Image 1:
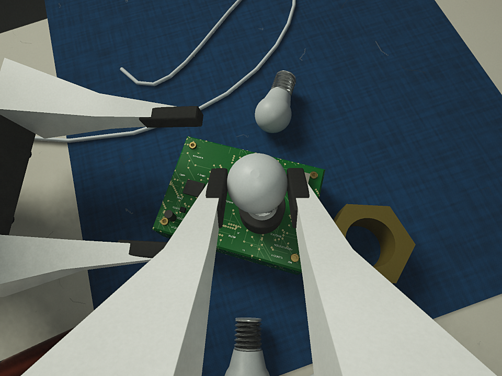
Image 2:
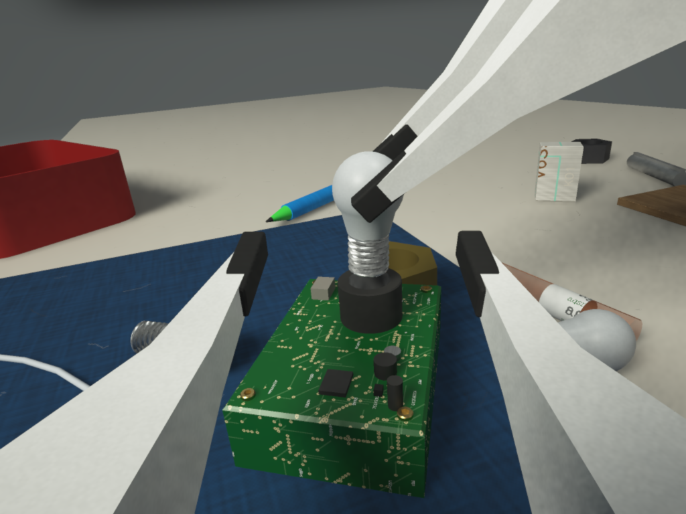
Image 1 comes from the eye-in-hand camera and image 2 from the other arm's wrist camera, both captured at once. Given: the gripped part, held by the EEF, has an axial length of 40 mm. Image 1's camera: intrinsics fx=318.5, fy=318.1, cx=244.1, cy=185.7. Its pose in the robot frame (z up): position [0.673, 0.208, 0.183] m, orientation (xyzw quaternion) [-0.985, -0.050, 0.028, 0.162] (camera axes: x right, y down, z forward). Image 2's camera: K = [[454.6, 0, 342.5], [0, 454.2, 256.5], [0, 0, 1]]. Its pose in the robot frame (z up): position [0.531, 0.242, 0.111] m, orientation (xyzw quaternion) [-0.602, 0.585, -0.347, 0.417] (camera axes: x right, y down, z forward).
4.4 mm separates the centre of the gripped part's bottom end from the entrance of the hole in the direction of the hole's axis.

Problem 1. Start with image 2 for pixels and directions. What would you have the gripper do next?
Tilt the gripped part's top 2 deg left and 4 deg to the far side, pivoting on its leading end. Then guide it straight in.
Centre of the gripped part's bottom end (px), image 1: (261, 202)
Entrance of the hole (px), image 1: (261, 204)
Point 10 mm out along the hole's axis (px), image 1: (262, 198)
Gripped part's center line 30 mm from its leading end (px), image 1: (256, 182)
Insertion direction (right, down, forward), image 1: [0.04, 0.32, 0.95]
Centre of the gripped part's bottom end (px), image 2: (368, 268)
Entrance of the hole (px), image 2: (369, 279)
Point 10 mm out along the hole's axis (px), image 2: (368, 252)
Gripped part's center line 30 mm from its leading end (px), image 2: (368, 184)
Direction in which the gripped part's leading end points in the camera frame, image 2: [0.03, 0.88, 0.47]
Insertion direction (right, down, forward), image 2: [0.07, 0.91, 0.41]
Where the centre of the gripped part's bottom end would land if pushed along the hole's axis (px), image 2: (369, 279)
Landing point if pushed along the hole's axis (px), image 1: (261, 204)

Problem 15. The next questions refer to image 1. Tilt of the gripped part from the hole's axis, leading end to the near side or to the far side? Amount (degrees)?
Far side, 2 deg

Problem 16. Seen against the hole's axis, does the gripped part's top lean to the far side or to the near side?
Near side

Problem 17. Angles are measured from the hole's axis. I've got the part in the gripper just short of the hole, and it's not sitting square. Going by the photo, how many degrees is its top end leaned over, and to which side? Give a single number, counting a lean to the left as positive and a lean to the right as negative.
4°

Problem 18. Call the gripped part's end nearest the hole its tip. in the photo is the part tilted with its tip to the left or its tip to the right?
right
